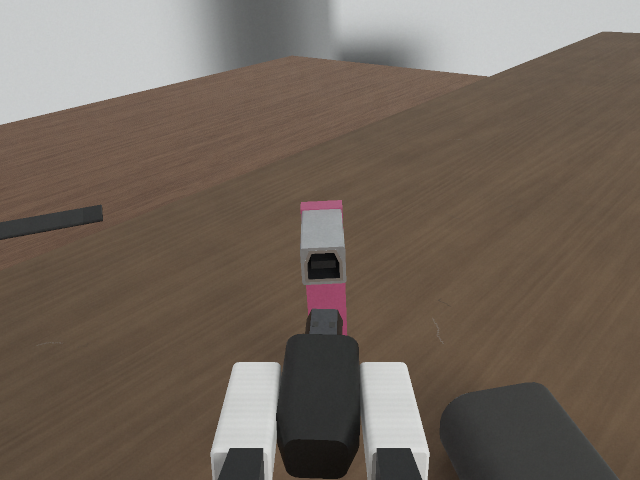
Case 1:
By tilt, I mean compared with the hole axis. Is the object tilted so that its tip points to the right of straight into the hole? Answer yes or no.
yes
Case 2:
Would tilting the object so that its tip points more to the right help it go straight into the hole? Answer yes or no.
no
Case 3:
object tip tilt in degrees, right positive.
3.0
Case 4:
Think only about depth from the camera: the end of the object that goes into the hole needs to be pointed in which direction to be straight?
Away from the camera
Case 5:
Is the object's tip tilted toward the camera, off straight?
Yes.
